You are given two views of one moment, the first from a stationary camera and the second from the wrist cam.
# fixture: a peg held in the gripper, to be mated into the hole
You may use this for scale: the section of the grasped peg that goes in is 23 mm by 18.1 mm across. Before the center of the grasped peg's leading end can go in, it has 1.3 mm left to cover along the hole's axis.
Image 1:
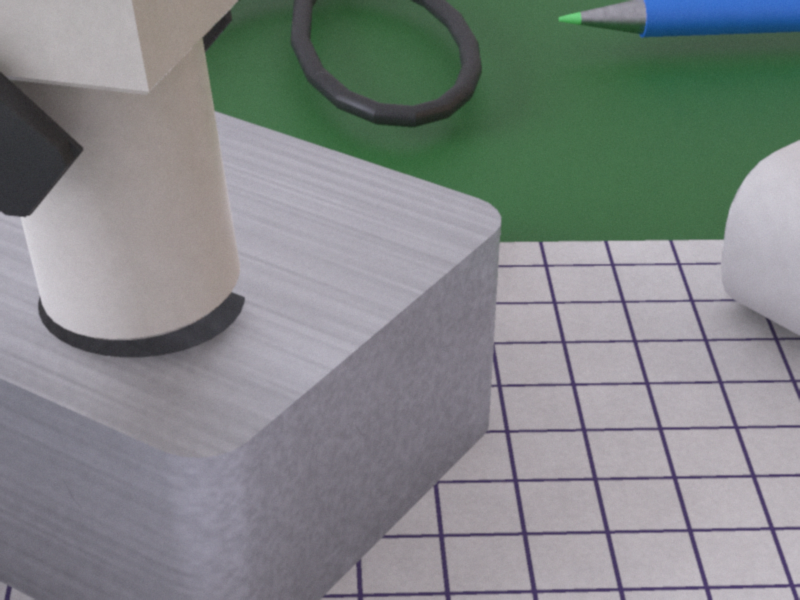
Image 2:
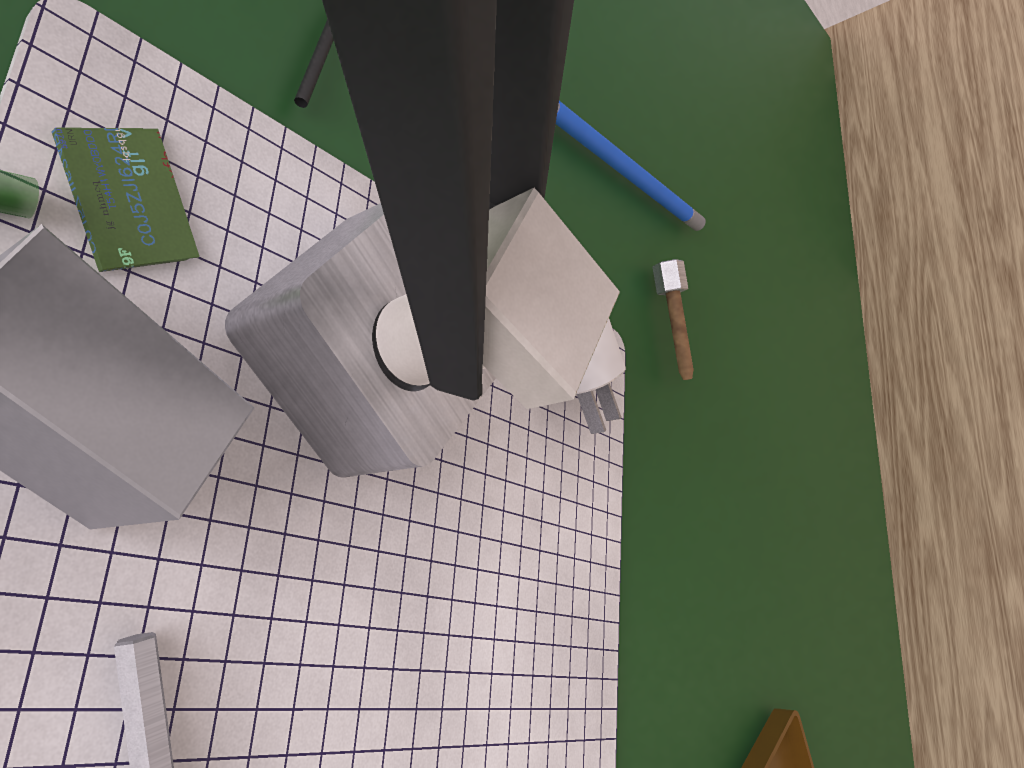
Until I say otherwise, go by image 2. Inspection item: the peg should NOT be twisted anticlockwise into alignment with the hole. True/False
True
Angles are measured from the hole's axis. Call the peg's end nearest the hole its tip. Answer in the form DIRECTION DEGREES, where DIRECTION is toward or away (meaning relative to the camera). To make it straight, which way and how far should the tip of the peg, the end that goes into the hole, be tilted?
toward 6
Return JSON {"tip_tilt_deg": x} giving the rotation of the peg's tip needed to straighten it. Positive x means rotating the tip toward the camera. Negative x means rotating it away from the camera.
{"tip_tilt_deg": 6}
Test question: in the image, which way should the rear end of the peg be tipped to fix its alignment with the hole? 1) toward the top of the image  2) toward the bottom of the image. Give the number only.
2
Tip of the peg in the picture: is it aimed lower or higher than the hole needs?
lower
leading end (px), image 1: (142, 284)
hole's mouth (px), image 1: (142, 298)
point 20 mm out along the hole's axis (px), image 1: (130, 145)
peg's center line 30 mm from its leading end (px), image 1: (93, 52)
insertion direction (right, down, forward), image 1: [-0.02, 0.83, 0.55]
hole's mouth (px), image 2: (408, 345)
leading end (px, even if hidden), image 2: (412, 341)
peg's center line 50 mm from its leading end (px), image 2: (555, 292)
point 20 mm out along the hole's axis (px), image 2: (465, 329)
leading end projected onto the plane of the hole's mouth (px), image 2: (408, 342)
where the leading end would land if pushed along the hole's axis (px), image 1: (142, 294)
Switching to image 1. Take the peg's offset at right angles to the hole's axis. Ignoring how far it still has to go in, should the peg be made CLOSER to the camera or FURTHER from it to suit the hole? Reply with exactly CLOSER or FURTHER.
CLOSER
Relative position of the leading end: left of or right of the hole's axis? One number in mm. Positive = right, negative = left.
+0.1
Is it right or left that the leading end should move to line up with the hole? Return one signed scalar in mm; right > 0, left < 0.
-0.1
